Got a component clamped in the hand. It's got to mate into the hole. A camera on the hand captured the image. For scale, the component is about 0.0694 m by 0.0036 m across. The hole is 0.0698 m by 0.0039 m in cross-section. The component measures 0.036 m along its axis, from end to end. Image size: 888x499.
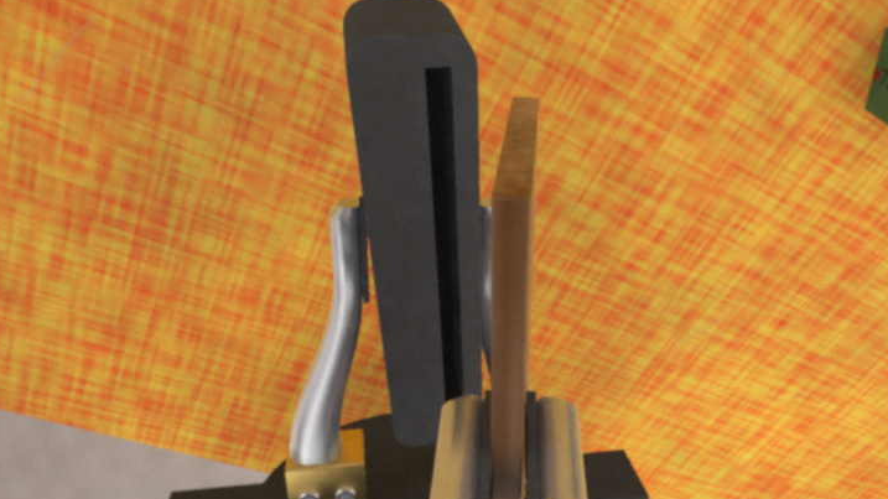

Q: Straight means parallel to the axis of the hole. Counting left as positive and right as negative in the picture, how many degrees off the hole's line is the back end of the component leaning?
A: 14°
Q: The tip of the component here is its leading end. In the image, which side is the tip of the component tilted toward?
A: Right
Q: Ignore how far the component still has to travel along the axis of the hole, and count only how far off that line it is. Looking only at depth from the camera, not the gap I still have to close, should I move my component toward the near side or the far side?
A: Toward the near side.
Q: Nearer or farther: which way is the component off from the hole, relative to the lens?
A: Farther
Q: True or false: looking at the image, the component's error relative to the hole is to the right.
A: True
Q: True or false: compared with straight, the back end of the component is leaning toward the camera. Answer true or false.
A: true
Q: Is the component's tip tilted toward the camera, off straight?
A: No.
